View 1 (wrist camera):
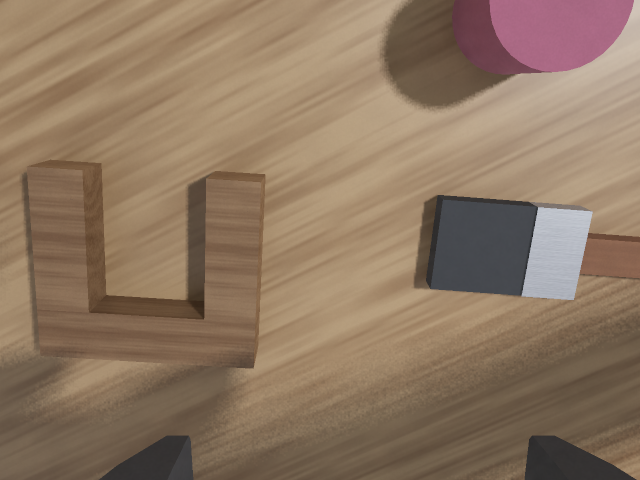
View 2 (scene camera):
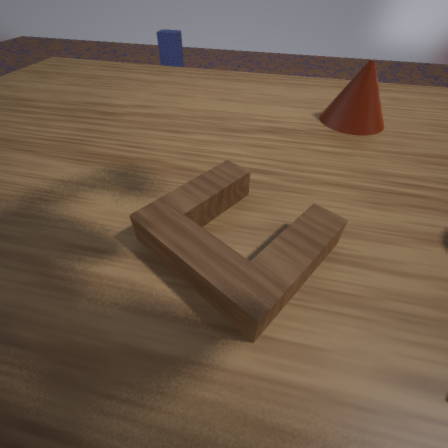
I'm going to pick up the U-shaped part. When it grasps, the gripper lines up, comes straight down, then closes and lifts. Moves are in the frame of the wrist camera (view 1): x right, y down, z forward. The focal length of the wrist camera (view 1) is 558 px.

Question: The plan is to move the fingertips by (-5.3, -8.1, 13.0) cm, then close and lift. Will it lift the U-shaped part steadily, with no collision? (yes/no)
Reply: yes
